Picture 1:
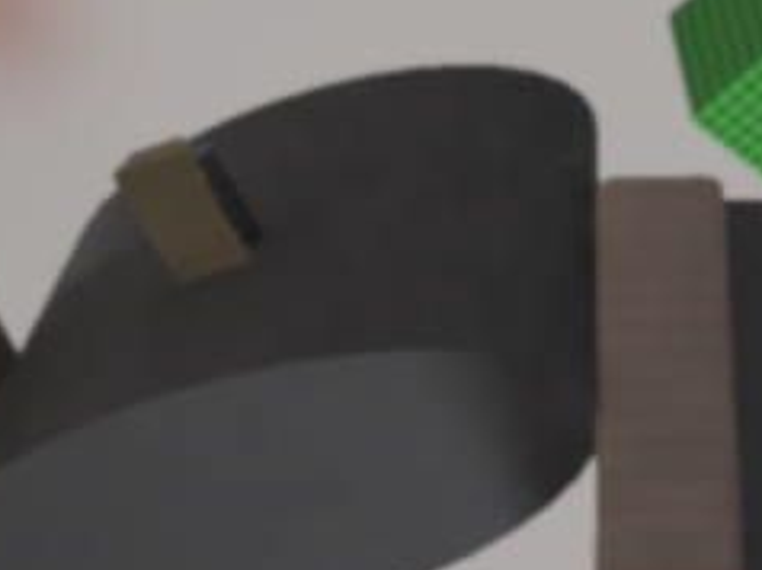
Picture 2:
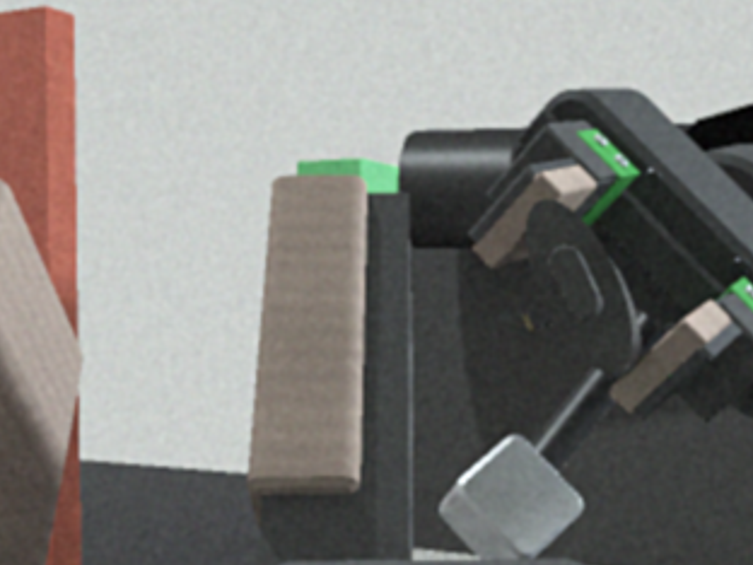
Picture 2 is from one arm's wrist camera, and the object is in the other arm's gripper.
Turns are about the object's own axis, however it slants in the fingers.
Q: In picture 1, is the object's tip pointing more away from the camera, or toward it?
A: away
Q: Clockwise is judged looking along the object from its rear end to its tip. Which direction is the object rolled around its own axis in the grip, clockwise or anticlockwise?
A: anticlockwise
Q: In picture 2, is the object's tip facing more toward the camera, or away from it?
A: toward
